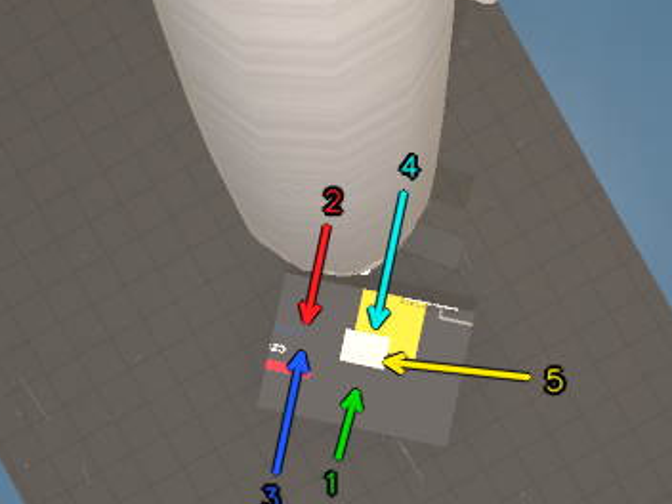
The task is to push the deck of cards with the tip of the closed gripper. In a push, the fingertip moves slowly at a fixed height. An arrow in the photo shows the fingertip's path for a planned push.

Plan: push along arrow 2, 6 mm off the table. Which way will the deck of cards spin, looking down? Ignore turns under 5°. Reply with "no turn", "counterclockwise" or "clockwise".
counterclockwise
